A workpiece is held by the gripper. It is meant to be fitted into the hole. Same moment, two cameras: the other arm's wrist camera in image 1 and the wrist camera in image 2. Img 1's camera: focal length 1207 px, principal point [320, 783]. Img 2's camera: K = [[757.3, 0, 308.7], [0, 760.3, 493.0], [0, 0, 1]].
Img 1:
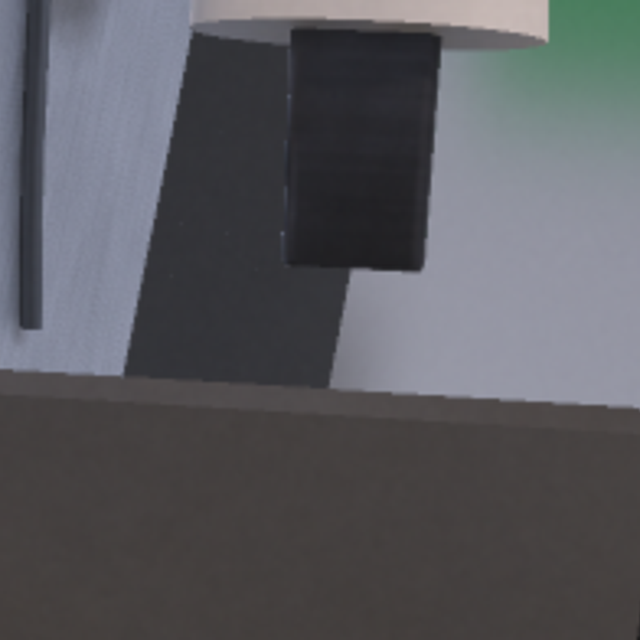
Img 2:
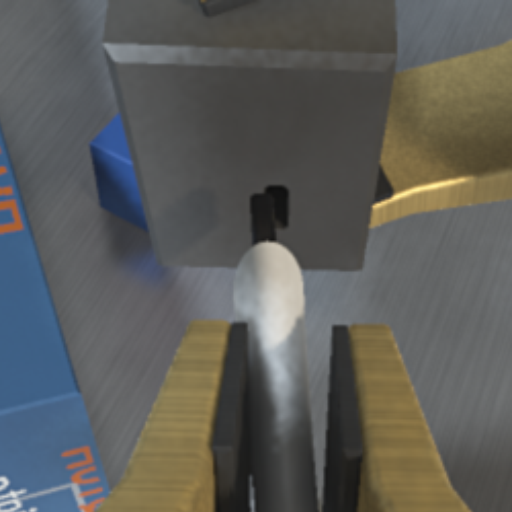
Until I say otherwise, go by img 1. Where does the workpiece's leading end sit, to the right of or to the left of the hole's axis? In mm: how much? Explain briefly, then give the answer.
Leading end at [353, 268], hole at [225, 387]
Gap along the axis ≈ 6.6 mm
Pushed straight in, it lands at [345, 394]
Its miss has a component of 120.1 px to the right
Scale that way ≈ 17.86 px/mm
Offset = 120.1 / 17.86 = 6.7 mm
Final answer: Right, 6.7 mm
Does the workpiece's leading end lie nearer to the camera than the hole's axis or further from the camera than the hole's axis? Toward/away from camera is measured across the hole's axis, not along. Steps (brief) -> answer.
Img 1: leading end at [353, 268], hole at [225, 387]
Img 2: leading end at [261, 215], hole at [276, 208]
Let g be the gap along the axis, d the offset away from img 1's camera, and s the offset to the right in img 1
s ≈ 6.7 mm
In img 1 it looks 6.6 mm out along the axis: 1.0 g - 0.02 d = 6.6
In img 2 it looks -1.7 mm across the axis (right is positive): -0.99 d - 0.15 s = -1.7
Solving: g = 6.6 mm, d = 0.7 mm
Final answer: Further
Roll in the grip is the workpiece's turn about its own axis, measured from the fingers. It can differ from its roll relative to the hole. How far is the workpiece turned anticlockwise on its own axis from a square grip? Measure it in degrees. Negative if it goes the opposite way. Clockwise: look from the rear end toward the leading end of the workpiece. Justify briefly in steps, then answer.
Across its leading end, its midline runs from [283, 265] to [424, 272]
Square in the fingers, that would run from [283, 265] to [424, 272]
So it's rolled about 0°
Final answer: 0
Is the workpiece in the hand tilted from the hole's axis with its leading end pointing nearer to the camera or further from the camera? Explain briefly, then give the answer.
Leading end at [353, 268]
10 mm back along its center line: [365, 59]
If it were straight, that would be at [366, 63]
The difference has a component of 5.3 px nearer to the camera
At about 5.5 px/mm, that's 5.3 / 5.5 = 1.0 mm
Its rear end leans asin(1.0 / 10) = 6° that way, so its leading end points further from the camera
Final answer: Further
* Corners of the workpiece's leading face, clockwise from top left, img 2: [249, 192], [272, 191], [273, 236], [251, 237]
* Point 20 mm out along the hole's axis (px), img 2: [272, 345]
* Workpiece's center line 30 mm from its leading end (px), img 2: [281, 450]
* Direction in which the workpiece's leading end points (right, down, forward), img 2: [-0.09, -0.94, 0.33]
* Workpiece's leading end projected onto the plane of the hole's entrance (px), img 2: [263, 170]
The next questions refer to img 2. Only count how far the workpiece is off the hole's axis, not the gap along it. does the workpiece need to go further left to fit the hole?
no
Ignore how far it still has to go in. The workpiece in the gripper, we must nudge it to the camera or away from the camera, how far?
Away from the camera, 6.5 mm.
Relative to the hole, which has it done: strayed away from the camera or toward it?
toward
